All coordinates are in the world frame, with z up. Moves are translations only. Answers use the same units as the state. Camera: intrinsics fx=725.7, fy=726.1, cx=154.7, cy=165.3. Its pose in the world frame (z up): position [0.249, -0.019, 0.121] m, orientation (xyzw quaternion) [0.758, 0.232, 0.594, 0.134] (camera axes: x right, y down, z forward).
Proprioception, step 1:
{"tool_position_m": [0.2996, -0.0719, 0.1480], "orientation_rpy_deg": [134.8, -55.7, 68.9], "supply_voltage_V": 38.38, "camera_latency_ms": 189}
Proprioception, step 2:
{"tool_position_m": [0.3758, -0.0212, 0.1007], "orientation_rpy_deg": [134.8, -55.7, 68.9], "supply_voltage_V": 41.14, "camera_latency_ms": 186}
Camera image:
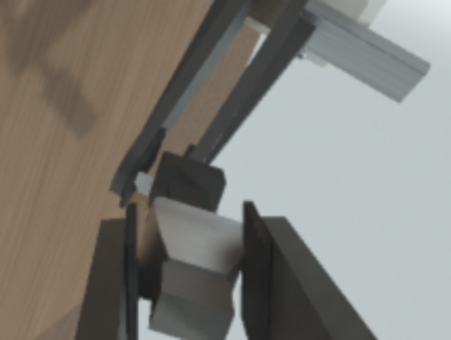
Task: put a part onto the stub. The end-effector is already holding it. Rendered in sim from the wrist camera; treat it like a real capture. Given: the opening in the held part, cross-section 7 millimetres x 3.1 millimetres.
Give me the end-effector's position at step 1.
[0.2996, -0.0719, 0.1480]
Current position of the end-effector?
[0.3758, -0.0212, 0.1007]
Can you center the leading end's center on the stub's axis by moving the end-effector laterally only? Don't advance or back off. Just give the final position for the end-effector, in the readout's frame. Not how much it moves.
[0.3739, -0.0256, 0.0928]
